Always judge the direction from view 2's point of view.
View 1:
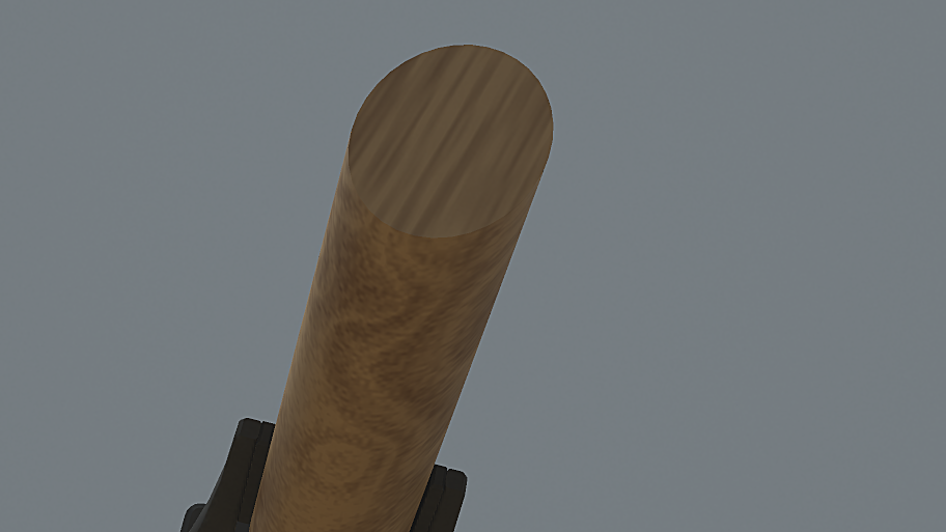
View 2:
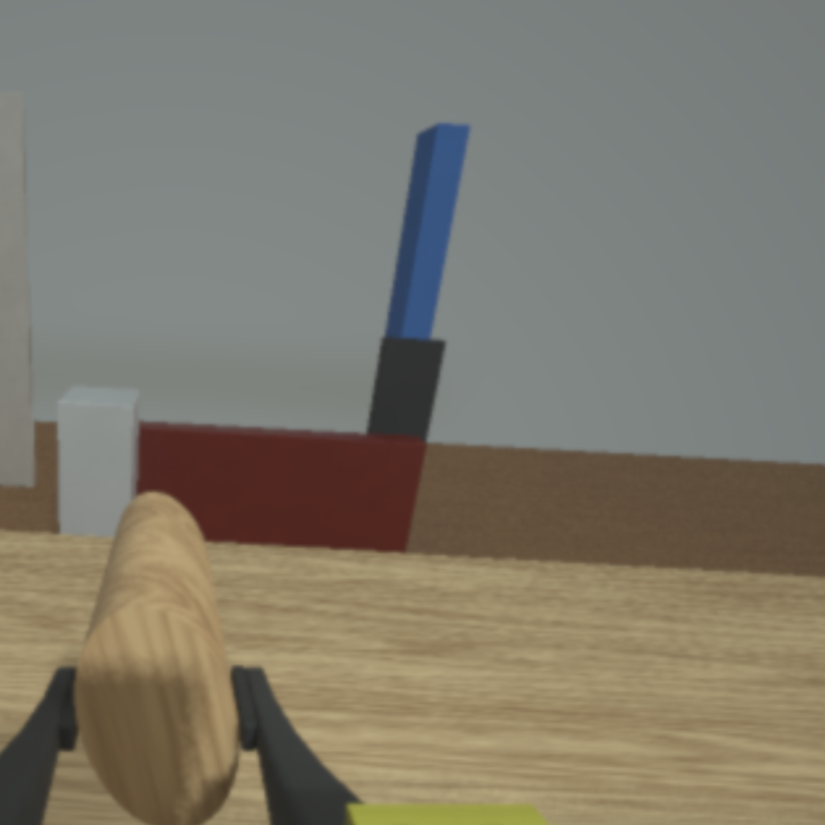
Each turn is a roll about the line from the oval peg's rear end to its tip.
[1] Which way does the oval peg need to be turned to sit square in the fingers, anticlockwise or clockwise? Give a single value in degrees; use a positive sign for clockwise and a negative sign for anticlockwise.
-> +13

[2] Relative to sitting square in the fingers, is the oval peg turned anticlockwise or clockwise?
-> anticlockwise
